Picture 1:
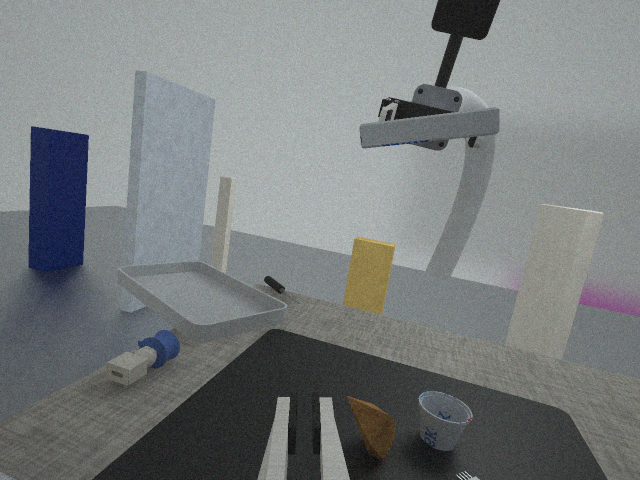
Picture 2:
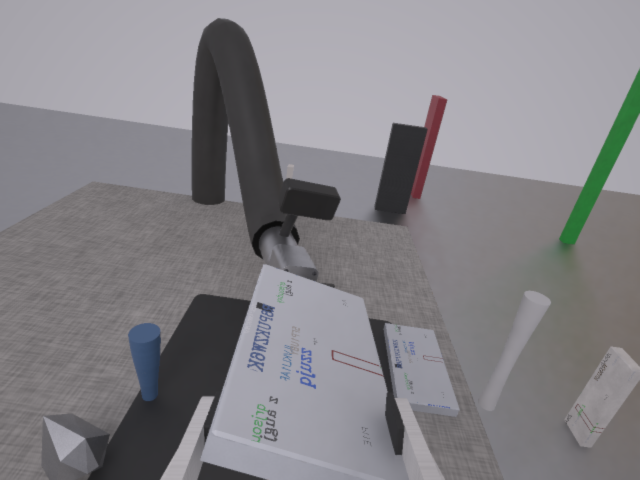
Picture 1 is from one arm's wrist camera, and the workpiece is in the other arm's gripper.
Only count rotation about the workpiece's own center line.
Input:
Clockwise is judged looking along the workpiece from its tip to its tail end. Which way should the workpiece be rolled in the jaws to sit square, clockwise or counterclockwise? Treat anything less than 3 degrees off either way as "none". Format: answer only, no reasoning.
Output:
Clockwise
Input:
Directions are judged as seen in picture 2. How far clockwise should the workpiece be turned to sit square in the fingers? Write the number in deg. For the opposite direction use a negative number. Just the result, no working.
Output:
-20
